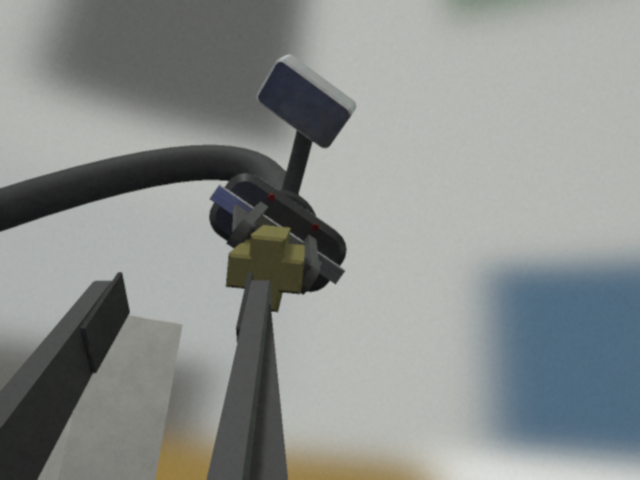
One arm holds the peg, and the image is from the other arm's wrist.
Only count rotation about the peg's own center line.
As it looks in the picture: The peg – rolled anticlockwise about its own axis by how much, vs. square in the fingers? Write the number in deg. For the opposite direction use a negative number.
28.7
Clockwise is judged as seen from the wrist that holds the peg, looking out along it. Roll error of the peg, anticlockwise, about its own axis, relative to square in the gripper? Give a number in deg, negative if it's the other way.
-28.7
